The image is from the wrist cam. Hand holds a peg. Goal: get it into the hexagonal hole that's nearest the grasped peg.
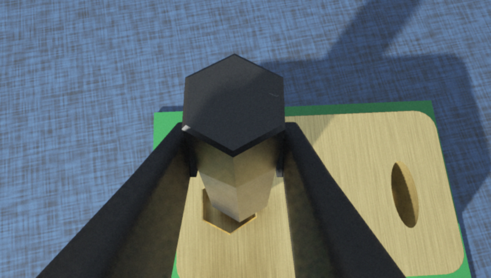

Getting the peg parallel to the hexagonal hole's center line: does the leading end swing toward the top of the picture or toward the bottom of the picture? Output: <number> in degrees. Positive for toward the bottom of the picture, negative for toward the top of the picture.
-4
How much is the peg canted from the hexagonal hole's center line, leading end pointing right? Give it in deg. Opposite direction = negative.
1
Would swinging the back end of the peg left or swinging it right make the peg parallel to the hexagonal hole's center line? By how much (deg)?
1 degree right
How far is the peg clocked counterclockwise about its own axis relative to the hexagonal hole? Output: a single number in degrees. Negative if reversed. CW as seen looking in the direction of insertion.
-3
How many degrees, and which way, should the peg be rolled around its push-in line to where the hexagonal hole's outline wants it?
3° counterclockwise.
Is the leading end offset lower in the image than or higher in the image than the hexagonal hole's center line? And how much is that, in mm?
3.9 mm higher
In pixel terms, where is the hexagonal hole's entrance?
x=228, y=202
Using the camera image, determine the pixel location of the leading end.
x=239, y=191
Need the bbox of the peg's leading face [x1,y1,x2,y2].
[215, 166, 264, 218]
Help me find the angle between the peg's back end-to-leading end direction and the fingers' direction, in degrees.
47
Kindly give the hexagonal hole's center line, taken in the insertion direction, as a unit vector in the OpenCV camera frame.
[-0.01, 0.32, 0.95]
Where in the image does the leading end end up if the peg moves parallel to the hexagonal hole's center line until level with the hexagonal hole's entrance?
x=239, y=194
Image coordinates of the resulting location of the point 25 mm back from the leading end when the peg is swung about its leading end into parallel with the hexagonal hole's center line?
x=239, y=180
